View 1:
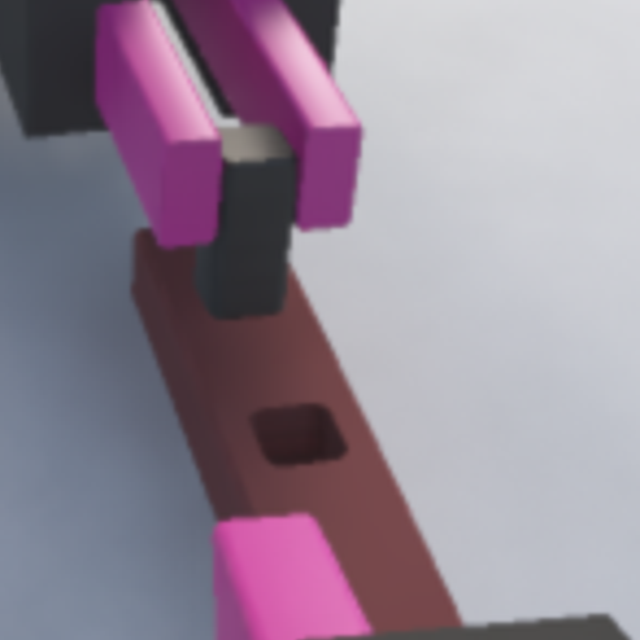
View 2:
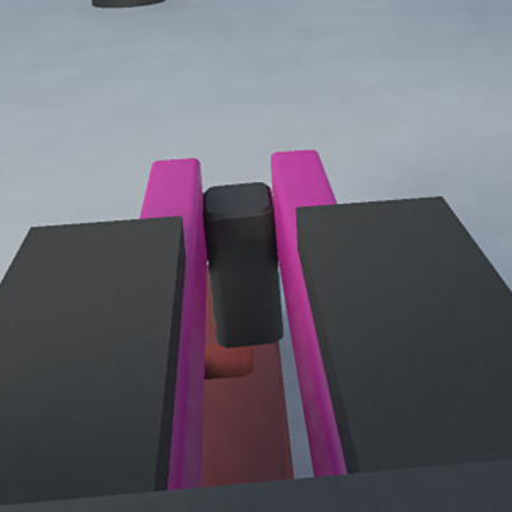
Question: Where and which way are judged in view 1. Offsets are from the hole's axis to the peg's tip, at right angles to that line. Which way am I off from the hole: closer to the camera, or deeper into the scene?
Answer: Deeper into the scene.

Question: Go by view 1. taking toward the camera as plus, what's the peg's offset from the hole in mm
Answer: -12 mm

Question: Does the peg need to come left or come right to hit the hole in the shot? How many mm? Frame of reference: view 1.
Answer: Right, 11 mm

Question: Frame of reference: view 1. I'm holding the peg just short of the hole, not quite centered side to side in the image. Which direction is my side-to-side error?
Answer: Leftward.

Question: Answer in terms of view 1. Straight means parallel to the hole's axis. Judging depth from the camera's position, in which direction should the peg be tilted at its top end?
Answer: Toward the camera's position

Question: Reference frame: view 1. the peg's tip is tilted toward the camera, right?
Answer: yes
